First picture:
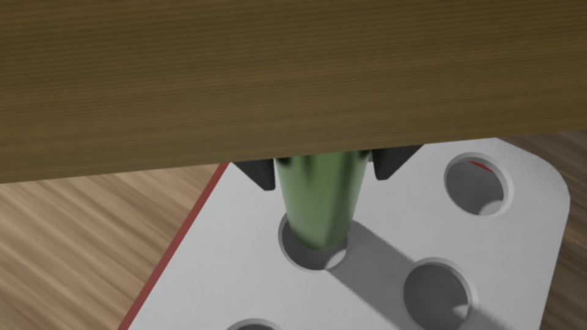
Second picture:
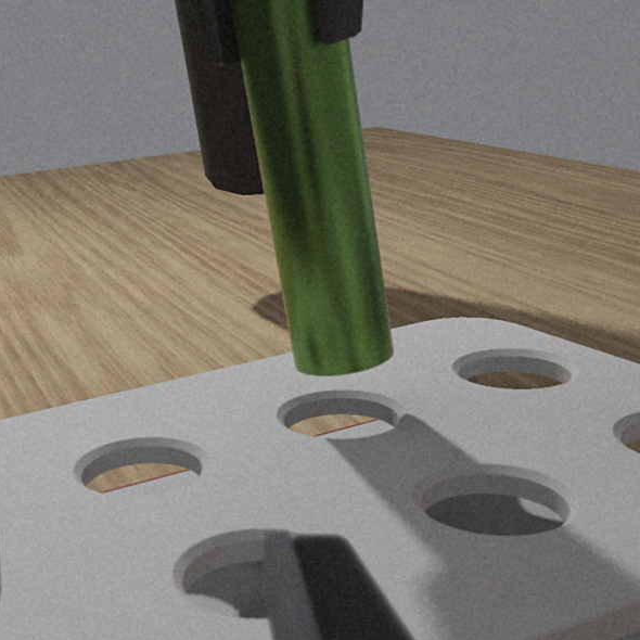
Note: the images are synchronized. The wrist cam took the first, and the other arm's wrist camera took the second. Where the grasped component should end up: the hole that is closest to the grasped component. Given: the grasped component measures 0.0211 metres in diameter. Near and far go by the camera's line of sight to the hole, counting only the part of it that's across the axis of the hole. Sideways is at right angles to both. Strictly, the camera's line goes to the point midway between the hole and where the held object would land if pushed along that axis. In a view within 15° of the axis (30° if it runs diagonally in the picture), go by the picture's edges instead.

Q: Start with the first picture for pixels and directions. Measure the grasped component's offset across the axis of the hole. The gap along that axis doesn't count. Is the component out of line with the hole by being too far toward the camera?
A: No
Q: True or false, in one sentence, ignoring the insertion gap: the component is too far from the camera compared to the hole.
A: True, it is too far from the camera.
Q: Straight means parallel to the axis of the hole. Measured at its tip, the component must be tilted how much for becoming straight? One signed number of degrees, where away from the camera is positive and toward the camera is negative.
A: -5.8°
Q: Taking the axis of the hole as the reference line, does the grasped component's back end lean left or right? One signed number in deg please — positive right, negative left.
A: -5.0
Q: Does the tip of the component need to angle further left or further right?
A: Further left
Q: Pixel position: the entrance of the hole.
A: (316, 235)
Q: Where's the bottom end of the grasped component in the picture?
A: (320, 219)
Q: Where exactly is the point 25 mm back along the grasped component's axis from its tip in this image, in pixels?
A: (320, 198)
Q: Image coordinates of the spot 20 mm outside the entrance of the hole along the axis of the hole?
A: (323, 218)
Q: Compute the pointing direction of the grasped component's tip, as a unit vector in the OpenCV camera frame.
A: [0.05, 0.35, 0.93]
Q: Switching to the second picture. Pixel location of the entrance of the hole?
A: (340, 412)
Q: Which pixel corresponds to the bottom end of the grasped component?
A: (343, 358)
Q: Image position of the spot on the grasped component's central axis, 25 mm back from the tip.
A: (325, 246)
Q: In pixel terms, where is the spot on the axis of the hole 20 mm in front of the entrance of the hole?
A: (339, 325)
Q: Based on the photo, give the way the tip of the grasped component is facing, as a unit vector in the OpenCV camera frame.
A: [0.22, 0.92, 0.31]
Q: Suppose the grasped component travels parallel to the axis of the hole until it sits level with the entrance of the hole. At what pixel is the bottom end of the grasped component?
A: (344, 409)
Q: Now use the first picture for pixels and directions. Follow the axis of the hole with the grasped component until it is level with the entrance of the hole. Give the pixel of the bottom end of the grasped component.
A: (315, 229)
